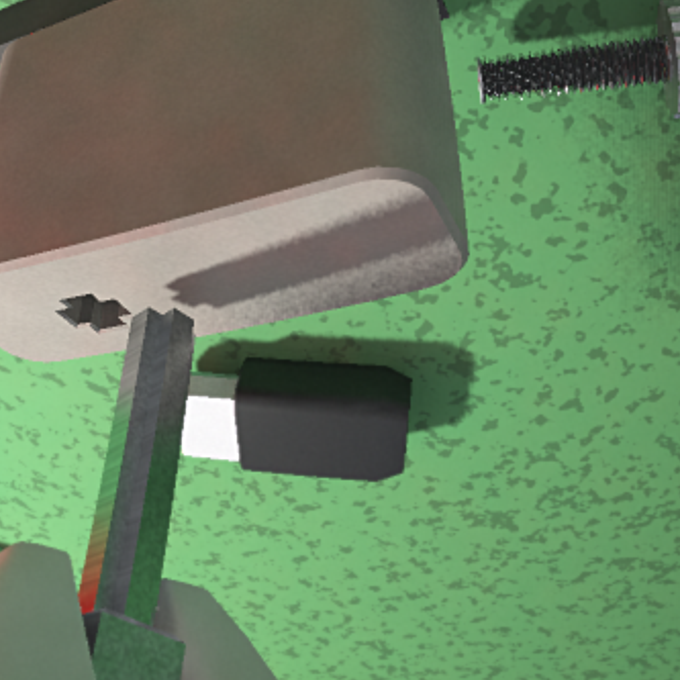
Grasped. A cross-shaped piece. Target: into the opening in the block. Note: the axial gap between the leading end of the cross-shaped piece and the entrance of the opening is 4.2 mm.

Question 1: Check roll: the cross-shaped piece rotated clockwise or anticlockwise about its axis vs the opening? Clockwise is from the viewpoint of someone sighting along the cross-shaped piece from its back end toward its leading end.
anticlockwise
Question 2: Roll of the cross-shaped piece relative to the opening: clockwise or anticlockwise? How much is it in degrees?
anticlockwise, 20 degrees
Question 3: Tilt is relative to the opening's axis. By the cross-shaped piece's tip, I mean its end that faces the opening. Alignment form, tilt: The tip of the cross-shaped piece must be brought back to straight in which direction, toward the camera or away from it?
The tip must be brought back 8° toward the camera.
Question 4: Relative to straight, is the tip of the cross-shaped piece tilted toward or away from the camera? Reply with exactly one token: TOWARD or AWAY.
AWAY
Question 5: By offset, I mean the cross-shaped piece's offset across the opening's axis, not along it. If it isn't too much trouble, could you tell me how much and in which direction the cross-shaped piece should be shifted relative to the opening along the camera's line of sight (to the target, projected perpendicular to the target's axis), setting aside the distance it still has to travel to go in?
7.2 mm away from the camera
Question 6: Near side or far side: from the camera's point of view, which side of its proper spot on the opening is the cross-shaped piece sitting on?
Near side
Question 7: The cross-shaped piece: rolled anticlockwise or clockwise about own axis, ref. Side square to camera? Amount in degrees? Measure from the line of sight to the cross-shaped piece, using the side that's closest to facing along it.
clockwise, 35 degrees
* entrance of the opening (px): (94, 314)
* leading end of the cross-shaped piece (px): (164, 325)
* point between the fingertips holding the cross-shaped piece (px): (106, 572)
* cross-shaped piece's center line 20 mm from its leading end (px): (144, 445)
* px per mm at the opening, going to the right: 6.6
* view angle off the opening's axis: 61 degrees
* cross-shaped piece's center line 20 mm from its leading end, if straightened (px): (146, 455)
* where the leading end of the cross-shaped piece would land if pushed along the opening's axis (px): (167, 300)
